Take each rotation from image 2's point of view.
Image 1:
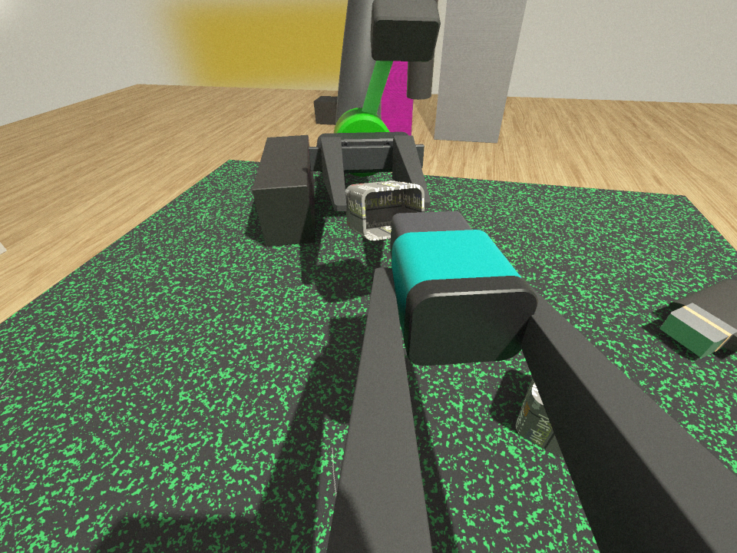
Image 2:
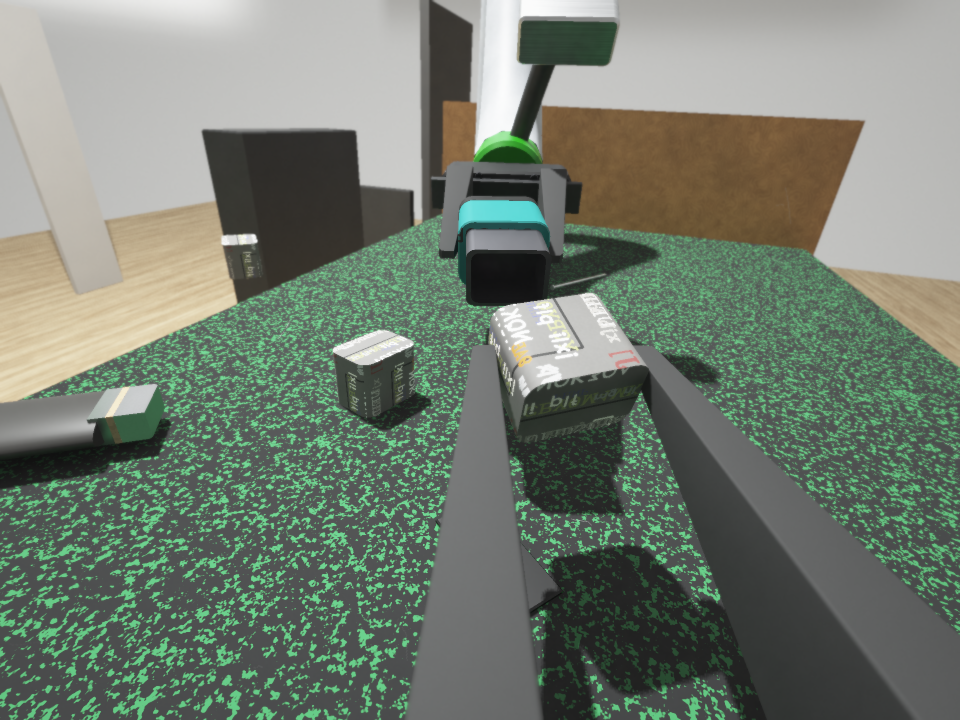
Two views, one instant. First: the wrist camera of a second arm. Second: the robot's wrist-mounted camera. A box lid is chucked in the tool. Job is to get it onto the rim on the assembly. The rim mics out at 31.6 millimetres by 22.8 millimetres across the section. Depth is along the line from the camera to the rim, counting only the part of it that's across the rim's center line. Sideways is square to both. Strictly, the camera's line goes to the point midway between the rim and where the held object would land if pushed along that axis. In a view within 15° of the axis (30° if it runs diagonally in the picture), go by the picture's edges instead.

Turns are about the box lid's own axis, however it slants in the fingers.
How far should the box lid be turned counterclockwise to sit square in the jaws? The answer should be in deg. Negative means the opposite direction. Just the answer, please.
2
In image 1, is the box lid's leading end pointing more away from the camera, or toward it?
toward
